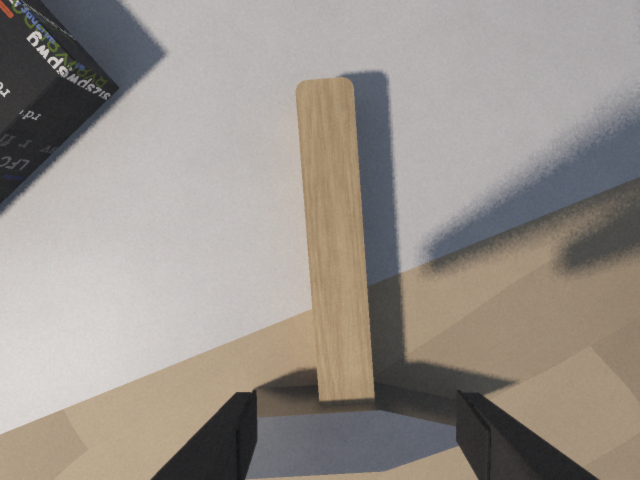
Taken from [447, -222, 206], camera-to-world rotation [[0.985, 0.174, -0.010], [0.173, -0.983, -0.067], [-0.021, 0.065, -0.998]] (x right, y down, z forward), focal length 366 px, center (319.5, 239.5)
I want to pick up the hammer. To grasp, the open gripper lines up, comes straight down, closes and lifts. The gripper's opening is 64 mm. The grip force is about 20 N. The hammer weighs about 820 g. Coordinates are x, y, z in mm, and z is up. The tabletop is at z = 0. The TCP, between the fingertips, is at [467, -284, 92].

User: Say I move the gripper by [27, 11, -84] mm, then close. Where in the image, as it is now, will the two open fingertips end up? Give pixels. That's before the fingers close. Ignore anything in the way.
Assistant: [338, 321] and [455, 321]

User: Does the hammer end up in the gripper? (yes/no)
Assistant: no

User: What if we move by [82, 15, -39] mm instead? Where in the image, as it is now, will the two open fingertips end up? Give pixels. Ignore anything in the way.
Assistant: [469, 367] and [622, 367]
